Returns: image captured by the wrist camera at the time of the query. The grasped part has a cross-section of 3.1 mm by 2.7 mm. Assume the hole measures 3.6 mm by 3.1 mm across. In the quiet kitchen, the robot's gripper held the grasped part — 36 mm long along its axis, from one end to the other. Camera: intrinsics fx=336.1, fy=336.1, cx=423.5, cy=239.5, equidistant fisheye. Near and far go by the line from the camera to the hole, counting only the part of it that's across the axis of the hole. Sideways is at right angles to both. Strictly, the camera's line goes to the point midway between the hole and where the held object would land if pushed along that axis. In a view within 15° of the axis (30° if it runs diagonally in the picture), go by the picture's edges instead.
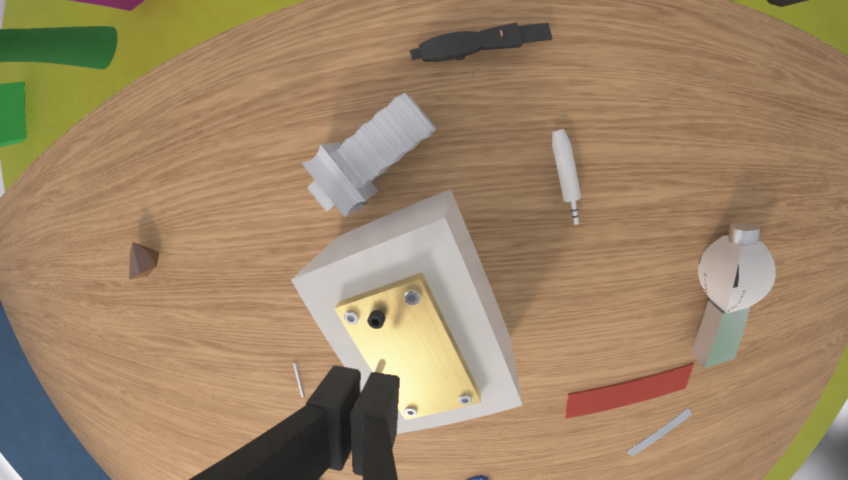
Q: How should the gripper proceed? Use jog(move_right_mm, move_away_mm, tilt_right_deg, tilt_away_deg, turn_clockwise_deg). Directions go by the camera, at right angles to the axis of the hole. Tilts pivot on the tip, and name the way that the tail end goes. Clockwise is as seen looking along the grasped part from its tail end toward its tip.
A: jog(-7.9, -12.8, 2, 3, -7)
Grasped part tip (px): (382, 361)
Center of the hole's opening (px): (375, 322)
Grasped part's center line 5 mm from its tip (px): (379, 368)
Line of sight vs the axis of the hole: 36°
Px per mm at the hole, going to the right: 2.7
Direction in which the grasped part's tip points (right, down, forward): [0.13, -0.26, 0.96]
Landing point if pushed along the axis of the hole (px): (385, 354)
